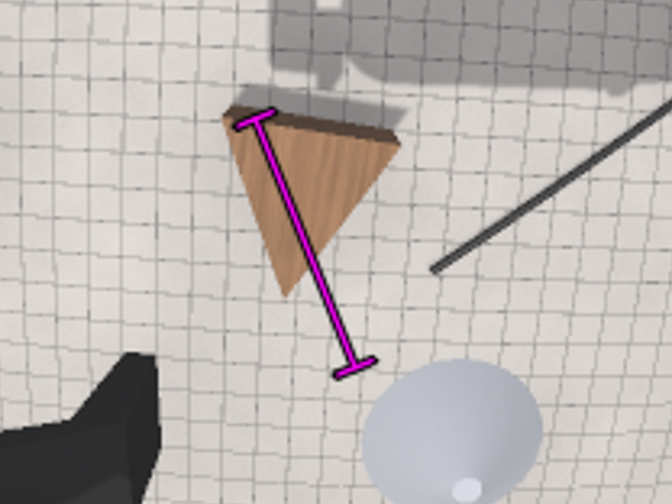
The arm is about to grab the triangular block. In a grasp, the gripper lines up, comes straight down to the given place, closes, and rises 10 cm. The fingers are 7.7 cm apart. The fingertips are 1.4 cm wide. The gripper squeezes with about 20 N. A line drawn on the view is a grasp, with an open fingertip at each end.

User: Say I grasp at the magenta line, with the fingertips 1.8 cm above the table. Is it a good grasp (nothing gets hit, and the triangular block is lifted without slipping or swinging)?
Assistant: No.
